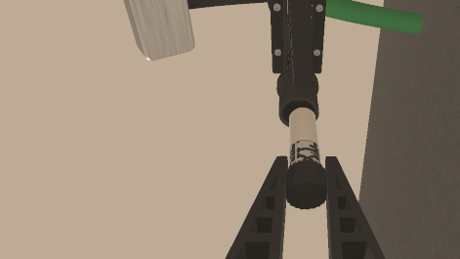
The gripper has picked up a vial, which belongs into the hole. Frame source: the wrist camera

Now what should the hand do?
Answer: Shift the vial 1.5 mm to the left and 6.1 mm away from the viewer. Then guide it straight in.
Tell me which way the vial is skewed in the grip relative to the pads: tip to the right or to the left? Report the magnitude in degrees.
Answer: Left, 3 degrees
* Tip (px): [302, 116]
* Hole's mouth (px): [299, 113]
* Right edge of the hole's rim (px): [315, 112]
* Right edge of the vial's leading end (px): [314, 116]
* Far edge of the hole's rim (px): [299, 126]
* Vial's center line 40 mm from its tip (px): [306, 185]
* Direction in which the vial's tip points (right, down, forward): [-0.07, -0.60, 0.79]
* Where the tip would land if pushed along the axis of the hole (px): [301, 103]
